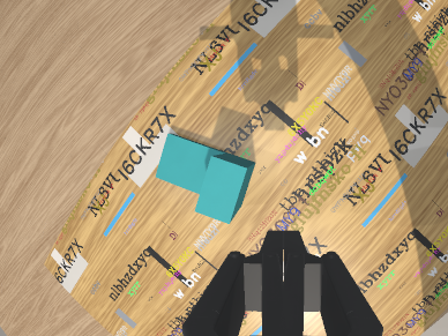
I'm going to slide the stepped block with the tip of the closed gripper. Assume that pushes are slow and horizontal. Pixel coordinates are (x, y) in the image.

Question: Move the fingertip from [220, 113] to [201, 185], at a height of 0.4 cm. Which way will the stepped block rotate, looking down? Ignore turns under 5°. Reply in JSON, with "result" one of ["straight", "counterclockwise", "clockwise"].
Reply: {"result": "counterclockwise"}
